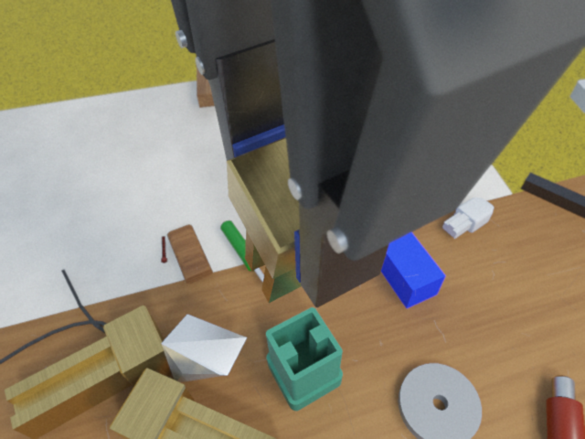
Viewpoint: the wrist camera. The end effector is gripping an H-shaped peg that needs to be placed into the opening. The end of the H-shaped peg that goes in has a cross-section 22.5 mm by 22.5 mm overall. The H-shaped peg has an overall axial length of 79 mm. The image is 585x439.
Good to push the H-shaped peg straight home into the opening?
No. Tilt the H-shaped peg's tail end 7° to the left and 14° away from the viewer, pivoting on its lower end. Shift the H-shaped peg 9.3 mm to the right and 14.4 mm toward the viewer. Then guide it straight in.

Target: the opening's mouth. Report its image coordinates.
[303, 342]

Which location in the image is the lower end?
[279, 269]

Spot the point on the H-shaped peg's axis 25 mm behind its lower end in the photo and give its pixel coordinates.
[284, 249]

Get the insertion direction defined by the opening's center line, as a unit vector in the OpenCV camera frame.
[0.03, 0.62, 0.79]

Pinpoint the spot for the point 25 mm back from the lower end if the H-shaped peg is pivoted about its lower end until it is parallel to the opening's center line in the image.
[276, 235]

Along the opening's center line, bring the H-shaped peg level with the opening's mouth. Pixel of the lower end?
[284, 317]
